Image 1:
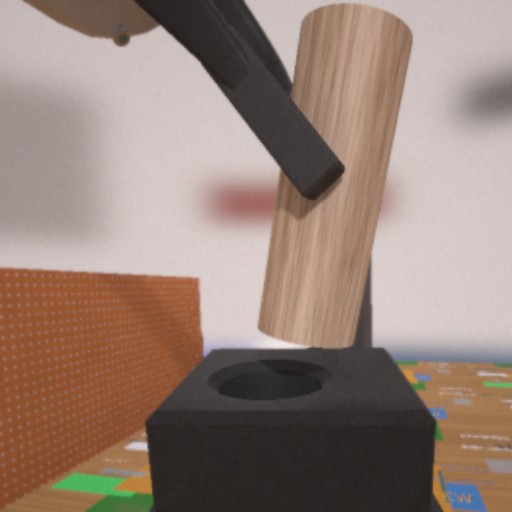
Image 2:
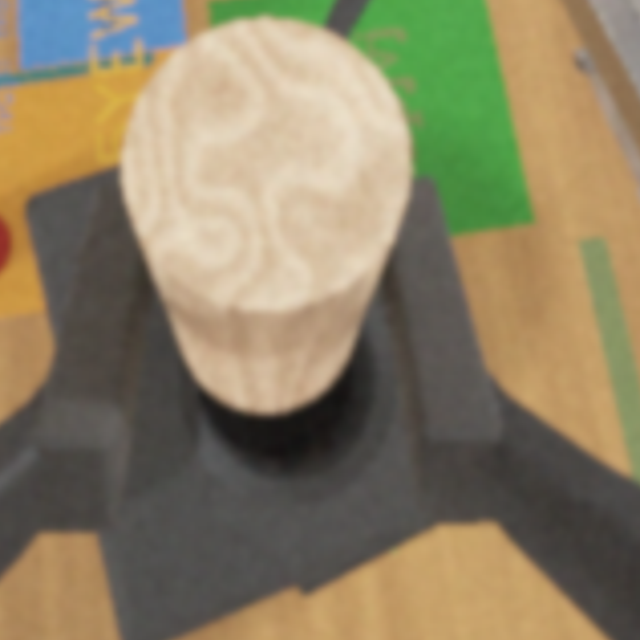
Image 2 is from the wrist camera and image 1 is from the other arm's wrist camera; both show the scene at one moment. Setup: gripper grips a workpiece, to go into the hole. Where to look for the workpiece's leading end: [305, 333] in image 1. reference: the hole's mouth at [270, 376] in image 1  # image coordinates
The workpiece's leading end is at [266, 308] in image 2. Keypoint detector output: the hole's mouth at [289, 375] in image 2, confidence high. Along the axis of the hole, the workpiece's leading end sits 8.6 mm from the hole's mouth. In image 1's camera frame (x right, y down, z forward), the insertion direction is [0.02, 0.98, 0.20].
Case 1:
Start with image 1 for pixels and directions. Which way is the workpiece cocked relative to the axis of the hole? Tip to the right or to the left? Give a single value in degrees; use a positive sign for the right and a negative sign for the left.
-10
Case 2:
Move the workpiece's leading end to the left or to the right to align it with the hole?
Left
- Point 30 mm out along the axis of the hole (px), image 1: [264, 222]
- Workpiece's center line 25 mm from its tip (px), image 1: [327, 203]
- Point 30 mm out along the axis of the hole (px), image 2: [317, 390]
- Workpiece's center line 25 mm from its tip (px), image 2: [266, 252]
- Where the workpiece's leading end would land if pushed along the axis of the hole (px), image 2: [262, 309]
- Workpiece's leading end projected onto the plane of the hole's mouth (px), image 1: [306, 375]
